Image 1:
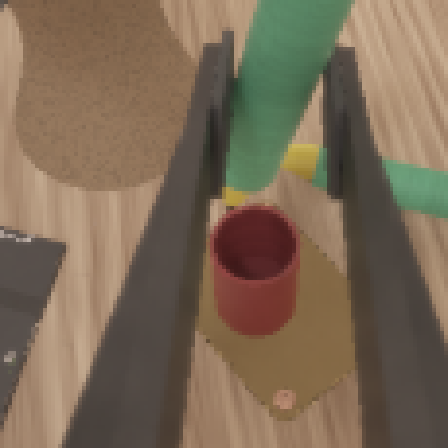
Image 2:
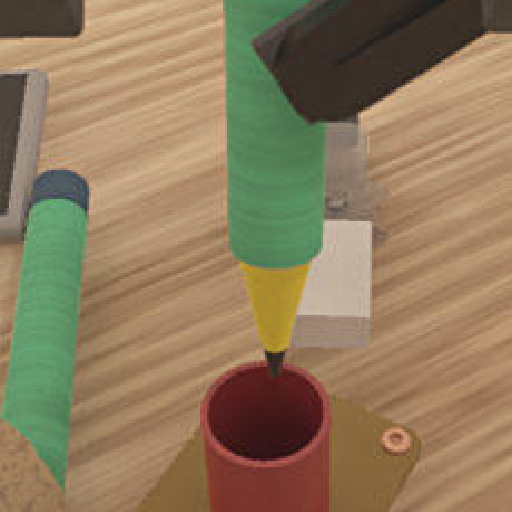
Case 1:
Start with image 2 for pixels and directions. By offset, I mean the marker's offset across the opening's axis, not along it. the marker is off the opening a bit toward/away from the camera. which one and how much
toward, 6 mm
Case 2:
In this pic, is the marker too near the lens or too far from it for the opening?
Too near
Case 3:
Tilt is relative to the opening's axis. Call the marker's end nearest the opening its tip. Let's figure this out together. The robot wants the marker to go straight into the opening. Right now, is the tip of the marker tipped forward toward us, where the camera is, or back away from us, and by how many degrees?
Forward toward us, 12 degrees.
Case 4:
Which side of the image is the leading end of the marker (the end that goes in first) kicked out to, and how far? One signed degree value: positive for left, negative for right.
2°
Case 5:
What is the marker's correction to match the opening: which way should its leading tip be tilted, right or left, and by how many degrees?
Right, 2 degrees
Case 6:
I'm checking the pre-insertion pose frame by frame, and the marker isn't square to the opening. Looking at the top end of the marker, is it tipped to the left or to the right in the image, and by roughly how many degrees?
To the right, about 2°
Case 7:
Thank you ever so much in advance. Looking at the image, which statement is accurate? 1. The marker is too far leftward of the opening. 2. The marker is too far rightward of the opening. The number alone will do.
2
